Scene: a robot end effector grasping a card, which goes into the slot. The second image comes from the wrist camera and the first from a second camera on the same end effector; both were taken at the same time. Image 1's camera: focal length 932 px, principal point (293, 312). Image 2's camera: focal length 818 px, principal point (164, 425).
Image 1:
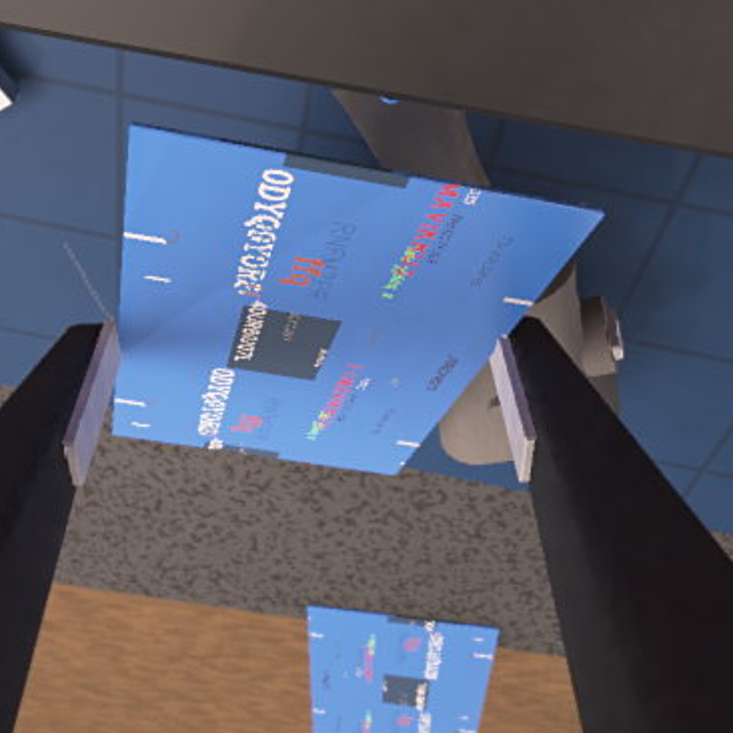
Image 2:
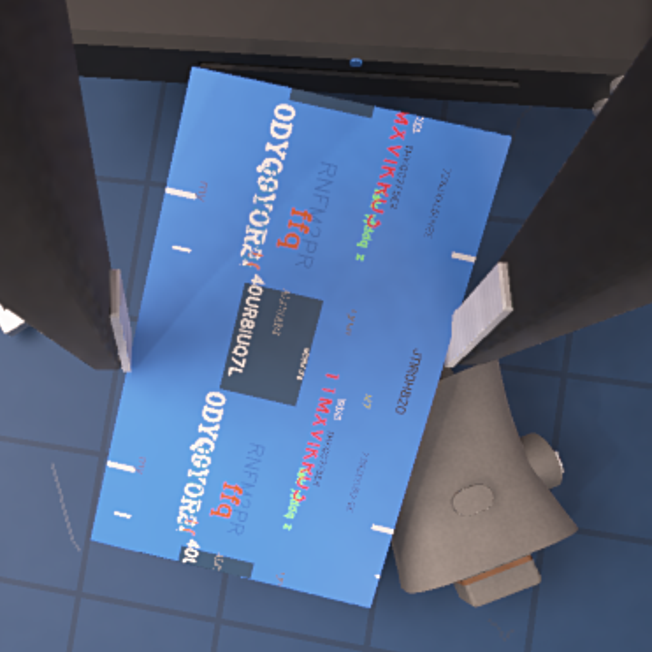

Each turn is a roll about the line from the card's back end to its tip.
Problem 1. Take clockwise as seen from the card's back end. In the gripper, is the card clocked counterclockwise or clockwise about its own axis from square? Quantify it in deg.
Counterclockwise, 4.0 degrees
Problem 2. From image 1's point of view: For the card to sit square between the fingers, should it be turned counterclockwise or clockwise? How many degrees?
Counterclockwise, 4.0 degrees
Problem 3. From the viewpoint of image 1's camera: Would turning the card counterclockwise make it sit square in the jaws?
Yes
